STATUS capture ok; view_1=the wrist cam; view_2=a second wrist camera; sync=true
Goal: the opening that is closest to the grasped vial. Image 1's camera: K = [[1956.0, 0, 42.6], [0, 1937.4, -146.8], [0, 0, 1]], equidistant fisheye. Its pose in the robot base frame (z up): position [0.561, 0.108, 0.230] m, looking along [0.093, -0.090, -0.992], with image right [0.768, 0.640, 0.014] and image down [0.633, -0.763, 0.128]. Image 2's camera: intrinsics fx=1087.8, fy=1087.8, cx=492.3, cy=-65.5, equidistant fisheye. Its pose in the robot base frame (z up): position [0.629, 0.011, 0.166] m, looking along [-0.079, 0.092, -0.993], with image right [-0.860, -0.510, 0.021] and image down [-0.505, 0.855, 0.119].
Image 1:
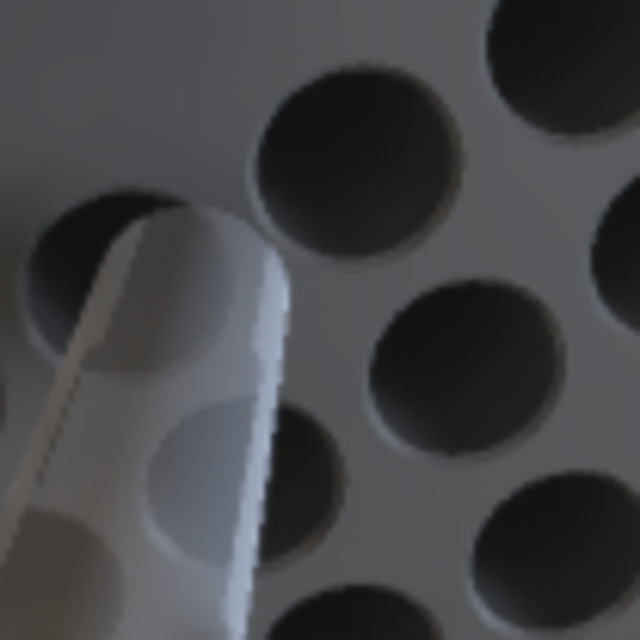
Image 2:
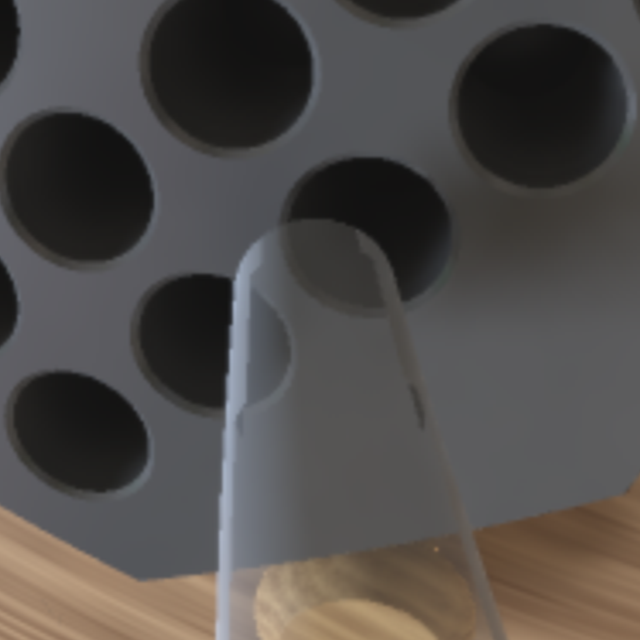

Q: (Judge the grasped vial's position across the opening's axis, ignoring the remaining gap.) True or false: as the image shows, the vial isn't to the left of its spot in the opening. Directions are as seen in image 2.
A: False

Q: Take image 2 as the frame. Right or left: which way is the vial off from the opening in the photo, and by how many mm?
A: Left, 4.5 mm

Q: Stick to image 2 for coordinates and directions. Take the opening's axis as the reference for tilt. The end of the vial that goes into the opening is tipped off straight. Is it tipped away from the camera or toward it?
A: away

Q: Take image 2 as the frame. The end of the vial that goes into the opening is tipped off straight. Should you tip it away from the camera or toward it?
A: toward

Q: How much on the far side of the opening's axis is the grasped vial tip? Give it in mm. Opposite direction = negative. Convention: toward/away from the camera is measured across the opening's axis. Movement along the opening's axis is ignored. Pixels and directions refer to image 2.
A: 4.9

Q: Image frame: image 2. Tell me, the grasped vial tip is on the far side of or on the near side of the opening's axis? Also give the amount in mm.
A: far side, 4.9 mm

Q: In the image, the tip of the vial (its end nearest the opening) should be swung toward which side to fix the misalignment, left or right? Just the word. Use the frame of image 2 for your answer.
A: right

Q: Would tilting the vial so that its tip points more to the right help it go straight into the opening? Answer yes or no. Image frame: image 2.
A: yes

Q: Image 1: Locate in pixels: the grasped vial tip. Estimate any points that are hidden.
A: [193, 292]

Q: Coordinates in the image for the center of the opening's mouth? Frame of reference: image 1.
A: [125, 289]

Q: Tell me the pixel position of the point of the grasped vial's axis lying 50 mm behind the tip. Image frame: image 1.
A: [130, 530]

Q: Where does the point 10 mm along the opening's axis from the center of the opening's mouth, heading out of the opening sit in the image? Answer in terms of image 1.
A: [130, 324]

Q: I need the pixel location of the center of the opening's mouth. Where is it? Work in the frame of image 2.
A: [368, 237]

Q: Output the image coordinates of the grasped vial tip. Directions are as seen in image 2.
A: [315, 290]

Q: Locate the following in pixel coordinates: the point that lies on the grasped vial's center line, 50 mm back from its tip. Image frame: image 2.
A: [345, 546]

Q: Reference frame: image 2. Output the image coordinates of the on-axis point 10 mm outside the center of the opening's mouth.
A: [361, 271]

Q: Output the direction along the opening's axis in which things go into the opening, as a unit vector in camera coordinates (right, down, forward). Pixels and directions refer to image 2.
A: [-0.02, -0.12, 0.99]

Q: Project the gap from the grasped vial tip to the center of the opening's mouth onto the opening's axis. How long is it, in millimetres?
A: 8.0 mm

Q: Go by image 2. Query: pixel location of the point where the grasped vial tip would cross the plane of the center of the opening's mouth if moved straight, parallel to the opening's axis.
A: [323, 262]

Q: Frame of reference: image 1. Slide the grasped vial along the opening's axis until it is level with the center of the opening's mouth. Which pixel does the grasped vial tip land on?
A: [186, 265]

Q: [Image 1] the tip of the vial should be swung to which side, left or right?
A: left

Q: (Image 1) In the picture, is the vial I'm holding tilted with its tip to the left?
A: No
